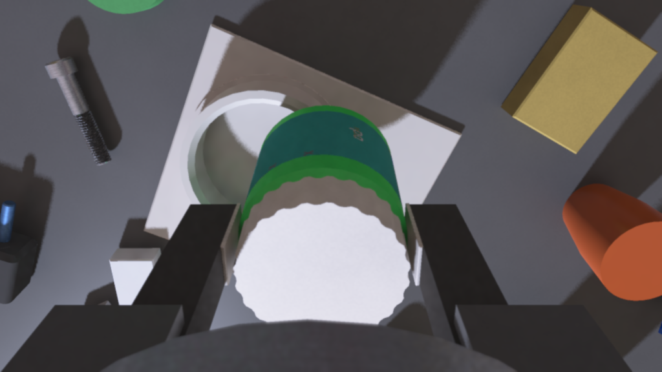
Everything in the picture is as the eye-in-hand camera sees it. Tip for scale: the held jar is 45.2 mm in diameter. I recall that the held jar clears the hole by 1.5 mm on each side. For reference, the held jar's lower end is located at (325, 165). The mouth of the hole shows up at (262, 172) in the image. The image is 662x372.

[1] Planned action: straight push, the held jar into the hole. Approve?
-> Not yet. Tilt the held jar's rear end 7 degrees toward the camera, pivoting on its leading end. Shift the held jar 21.0 mm left and 7.8 mm away from the camera. Then slide it straight in.
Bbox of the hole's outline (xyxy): [193, 104, 331, 232]
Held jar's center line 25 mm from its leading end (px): (324, 204)
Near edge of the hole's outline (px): (272, 106)
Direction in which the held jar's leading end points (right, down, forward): [0.01, -0.51, 0.86]
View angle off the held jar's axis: 28 degrees
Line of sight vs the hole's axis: 24 degrees
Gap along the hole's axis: 2.5 mm
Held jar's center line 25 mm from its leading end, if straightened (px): (324, 196)
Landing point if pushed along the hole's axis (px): (325, 162)
